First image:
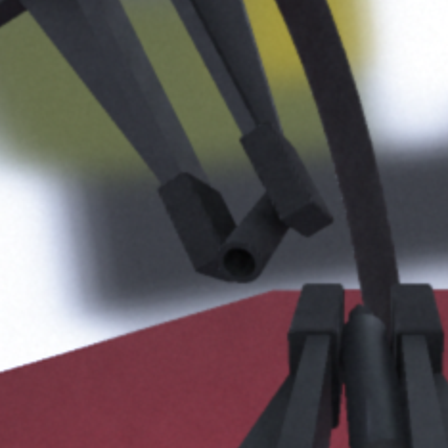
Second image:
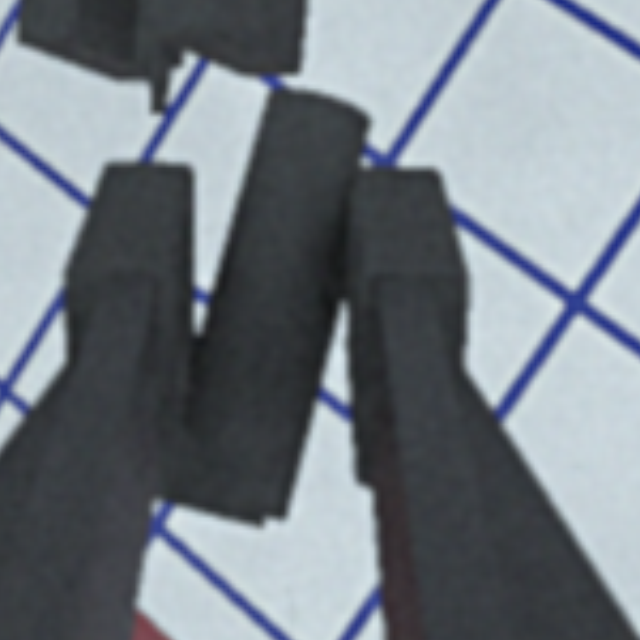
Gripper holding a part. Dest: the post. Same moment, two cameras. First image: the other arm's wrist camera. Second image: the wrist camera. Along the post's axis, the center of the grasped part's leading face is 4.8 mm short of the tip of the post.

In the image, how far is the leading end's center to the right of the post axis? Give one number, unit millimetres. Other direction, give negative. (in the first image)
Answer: -31.6
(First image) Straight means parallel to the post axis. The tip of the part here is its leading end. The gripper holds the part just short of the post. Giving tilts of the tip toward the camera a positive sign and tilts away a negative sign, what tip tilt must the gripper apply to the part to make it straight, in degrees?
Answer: +9°
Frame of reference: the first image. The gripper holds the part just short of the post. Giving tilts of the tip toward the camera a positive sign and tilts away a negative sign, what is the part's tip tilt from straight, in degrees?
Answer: -9°
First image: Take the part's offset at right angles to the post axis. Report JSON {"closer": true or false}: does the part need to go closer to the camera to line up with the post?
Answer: {"closer": false}
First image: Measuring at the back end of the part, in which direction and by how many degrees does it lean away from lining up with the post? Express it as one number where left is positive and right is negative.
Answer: -11°
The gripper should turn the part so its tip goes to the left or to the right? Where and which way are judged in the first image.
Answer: So the tip goes to the right.
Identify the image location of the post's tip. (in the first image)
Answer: (359, 307)
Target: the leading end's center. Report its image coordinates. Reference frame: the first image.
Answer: (239, 262)
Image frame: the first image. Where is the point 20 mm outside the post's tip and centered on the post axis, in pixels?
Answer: (354, 281)
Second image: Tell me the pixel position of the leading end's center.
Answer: (320, 105)
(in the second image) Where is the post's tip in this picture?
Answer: (158, 114)
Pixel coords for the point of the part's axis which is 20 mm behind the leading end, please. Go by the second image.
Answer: (272, 277)
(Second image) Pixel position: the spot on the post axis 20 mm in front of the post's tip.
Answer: (151, 267)
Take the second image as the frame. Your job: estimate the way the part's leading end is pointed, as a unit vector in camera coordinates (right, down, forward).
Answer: [0.25, -0.93, 0.27]
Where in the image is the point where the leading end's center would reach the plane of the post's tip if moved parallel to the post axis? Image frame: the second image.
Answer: (320, 64)
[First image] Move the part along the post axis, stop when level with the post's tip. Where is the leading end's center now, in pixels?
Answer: (236, 268)
